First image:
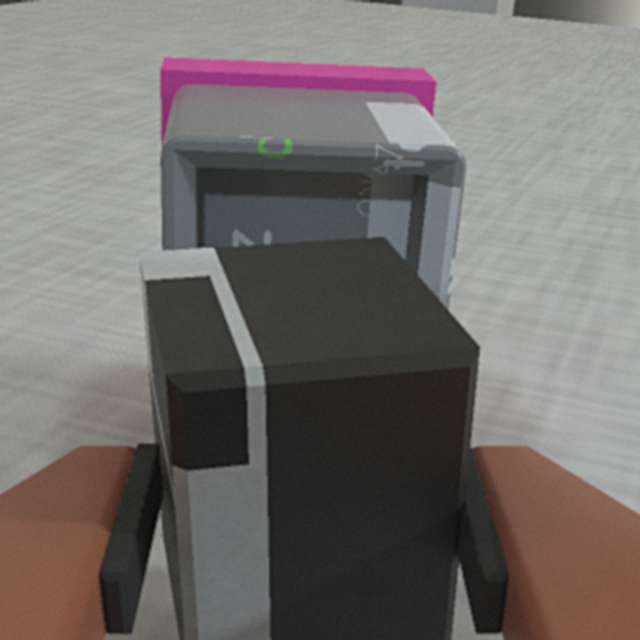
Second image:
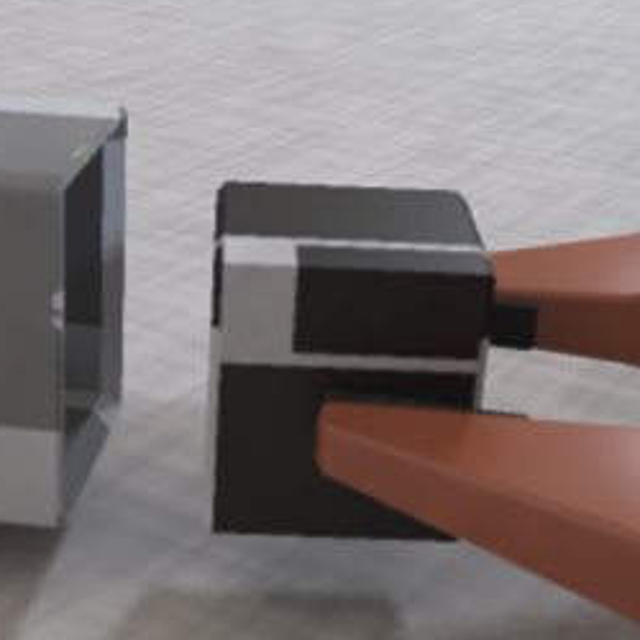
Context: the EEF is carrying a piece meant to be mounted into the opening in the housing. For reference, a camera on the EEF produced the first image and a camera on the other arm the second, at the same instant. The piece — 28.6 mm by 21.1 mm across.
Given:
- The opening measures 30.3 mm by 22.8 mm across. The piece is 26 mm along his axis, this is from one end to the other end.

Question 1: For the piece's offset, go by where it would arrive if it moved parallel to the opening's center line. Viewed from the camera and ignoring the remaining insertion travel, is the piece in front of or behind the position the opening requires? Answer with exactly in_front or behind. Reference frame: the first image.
behind
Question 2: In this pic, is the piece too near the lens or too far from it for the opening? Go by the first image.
Too far
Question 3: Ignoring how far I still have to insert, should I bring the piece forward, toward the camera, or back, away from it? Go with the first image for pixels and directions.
I should bring it forward.
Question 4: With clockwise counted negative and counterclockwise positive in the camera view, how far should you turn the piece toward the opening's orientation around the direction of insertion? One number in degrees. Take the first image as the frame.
-2.9°
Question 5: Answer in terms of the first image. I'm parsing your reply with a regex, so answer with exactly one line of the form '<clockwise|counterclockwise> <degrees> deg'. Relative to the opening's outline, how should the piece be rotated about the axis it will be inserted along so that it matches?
clockwise 2.9 deg
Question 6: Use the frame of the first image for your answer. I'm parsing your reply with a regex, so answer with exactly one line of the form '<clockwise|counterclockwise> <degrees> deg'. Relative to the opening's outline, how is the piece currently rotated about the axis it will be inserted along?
counterclockwise 2.9 deg
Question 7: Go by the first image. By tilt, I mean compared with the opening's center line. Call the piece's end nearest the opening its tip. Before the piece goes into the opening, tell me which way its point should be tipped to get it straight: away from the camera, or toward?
Away
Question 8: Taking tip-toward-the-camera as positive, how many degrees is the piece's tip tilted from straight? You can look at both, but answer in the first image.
1.6 degrees
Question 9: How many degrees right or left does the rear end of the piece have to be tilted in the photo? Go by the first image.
8.0° left.
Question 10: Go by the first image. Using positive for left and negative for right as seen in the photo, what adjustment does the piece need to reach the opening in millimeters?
-5 mm
